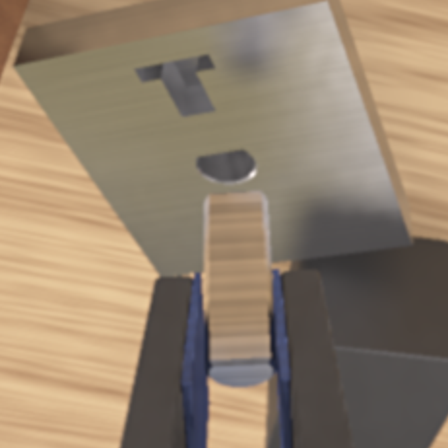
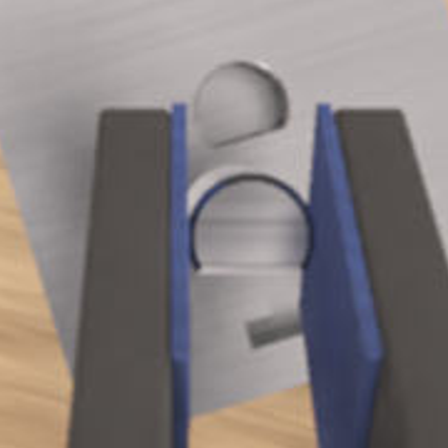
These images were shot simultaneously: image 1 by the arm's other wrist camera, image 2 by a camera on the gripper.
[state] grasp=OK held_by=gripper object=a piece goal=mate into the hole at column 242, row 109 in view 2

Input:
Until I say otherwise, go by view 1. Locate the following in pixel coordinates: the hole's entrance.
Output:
[226, 164]
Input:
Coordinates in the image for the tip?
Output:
[236, 200]
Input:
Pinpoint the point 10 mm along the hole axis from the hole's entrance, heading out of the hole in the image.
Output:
[221, 212]
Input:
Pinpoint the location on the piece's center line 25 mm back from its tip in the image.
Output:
[240, 355]
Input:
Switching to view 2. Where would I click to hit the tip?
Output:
[232, 214]
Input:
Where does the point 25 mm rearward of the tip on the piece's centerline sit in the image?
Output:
[249, 235]
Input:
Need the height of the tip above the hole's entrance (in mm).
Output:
15.2 mm
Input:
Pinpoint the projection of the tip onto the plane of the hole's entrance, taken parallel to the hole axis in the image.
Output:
[212, 205]
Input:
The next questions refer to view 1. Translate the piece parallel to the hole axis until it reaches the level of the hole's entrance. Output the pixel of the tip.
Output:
[242, 124]
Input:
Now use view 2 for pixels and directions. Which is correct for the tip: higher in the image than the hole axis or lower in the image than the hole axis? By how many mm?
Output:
Lower, 10.4 mm
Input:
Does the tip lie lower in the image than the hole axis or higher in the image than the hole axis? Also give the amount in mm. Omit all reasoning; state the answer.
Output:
Lower, 10.4 mm
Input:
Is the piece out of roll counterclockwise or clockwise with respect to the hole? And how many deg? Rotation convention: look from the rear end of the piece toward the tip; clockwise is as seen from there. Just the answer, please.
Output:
Clockwise, 16°
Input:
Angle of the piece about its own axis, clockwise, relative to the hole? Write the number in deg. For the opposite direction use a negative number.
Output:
+16
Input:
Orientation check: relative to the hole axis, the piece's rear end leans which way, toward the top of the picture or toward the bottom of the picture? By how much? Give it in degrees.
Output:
0°
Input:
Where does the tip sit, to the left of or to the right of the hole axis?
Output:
Left
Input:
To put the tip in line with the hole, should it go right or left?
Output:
Right
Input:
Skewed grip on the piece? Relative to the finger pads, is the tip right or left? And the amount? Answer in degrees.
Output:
0°
